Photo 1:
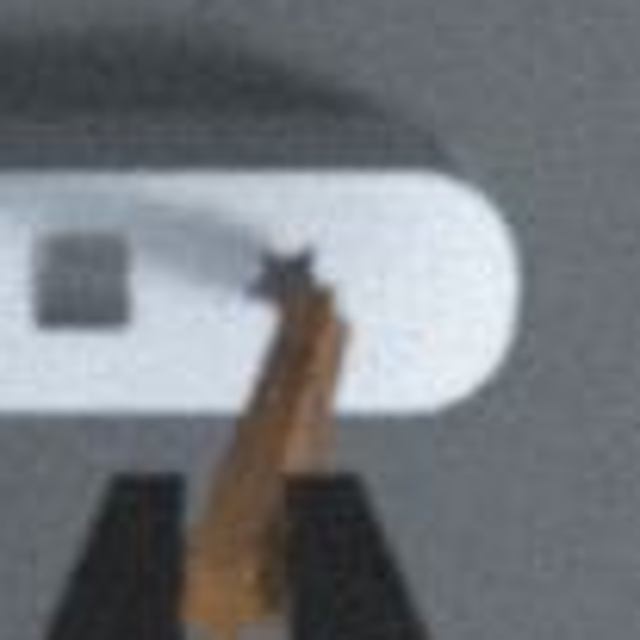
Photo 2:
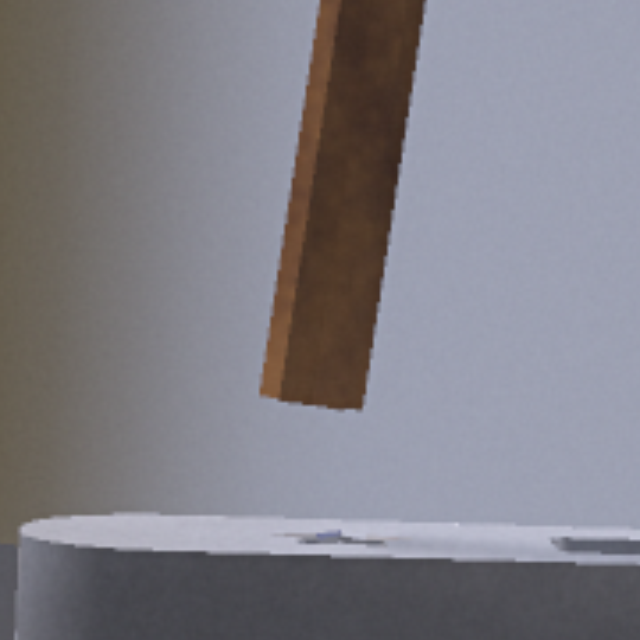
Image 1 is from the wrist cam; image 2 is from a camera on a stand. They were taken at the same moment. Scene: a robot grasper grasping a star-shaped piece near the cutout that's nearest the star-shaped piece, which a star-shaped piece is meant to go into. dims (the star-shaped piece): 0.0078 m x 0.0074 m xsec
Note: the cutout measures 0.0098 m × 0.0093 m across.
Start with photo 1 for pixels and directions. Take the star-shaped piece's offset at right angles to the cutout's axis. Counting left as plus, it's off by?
-2.7 mm
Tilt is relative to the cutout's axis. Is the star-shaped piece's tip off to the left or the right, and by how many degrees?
The right, 6°
